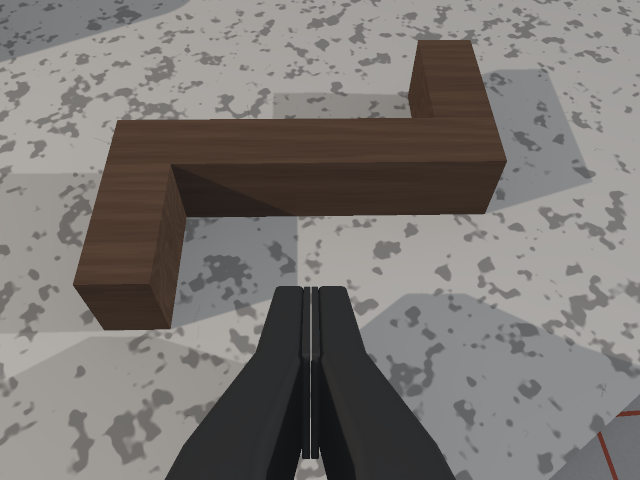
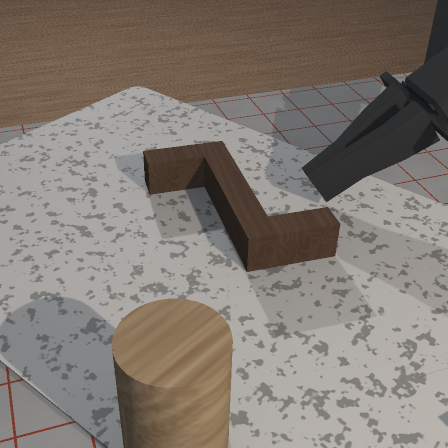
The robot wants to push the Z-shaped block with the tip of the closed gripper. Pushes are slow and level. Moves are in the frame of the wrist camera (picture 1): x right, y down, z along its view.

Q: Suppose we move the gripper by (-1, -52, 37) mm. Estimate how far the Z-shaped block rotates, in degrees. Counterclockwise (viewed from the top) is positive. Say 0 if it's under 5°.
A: 0
